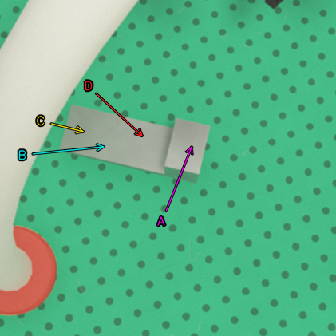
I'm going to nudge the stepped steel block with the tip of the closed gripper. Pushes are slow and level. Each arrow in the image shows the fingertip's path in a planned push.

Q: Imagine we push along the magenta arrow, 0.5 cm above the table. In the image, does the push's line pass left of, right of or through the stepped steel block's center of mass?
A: Right of it

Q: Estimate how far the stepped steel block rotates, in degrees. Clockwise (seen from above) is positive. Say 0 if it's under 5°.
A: -40
